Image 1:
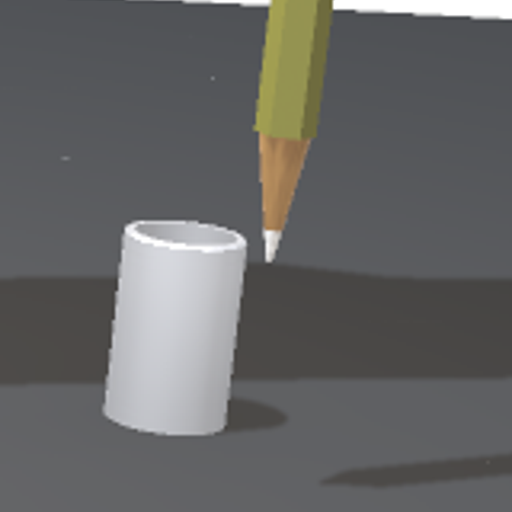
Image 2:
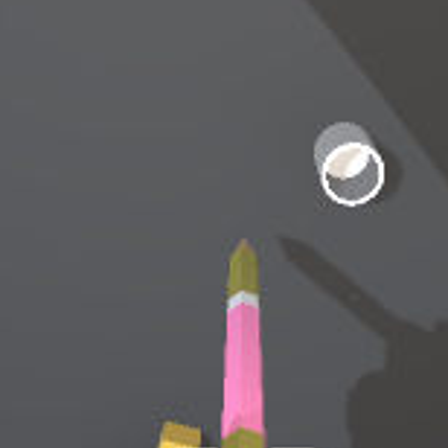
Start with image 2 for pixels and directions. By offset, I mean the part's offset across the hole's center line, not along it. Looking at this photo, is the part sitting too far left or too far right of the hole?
It's sitting too far left.

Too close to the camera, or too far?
Too far.

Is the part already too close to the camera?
No
